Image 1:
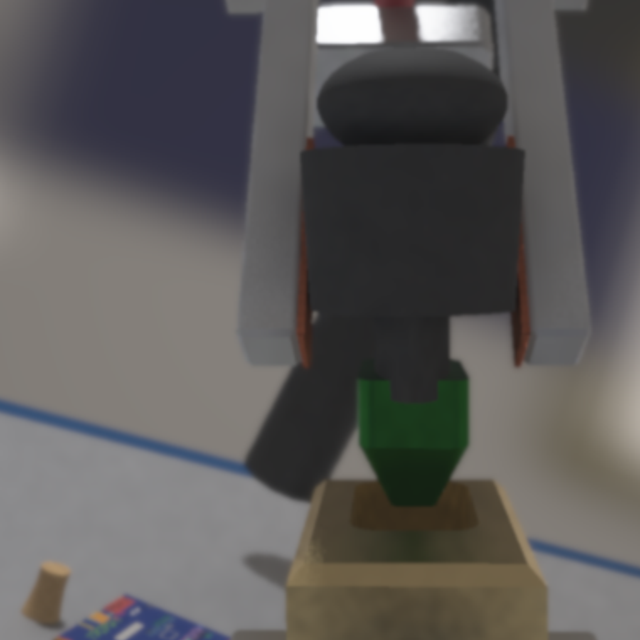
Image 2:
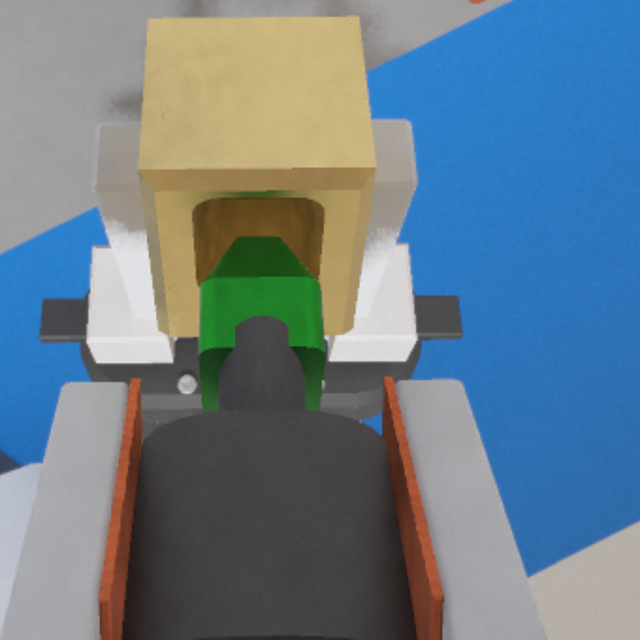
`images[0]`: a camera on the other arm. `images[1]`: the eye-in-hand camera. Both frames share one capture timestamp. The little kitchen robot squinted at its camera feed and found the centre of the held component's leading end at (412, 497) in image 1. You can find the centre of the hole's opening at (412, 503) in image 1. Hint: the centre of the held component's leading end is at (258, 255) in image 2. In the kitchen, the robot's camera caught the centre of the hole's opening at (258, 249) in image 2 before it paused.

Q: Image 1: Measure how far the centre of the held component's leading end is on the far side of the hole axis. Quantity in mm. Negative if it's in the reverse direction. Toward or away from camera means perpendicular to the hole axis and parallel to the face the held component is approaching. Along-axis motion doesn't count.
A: 0.0
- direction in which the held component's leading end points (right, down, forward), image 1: [0.00, 1.00, 0.02]
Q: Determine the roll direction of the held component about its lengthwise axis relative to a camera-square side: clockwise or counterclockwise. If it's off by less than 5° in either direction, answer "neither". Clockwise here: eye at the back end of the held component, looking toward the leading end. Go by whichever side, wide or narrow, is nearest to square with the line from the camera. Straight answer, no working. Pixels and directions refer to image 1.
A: neither
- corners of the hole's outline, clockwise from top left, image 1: (355, 481), (466, 481), (481, 530), (348, 530)
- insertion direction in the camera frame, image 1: [0.00, 1.00, 0.02]
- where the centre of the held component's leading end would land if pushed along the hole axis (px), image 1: (412, 503)
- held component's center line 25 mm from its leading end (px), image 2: (262, 409)
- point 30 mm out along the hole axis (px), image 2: (262, 436)
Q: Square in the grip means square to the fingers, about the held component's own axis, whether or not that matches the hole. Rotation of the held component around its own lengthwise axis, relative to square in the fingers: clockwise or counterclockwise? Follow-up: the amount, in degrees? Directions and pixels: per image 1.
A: 0°
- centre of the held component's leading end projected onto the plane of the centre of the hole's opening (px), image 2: (258, 249)
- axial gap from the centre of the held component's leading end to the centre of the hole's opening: 1.1 mm
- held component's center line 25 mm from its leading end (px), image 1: (412, 351)
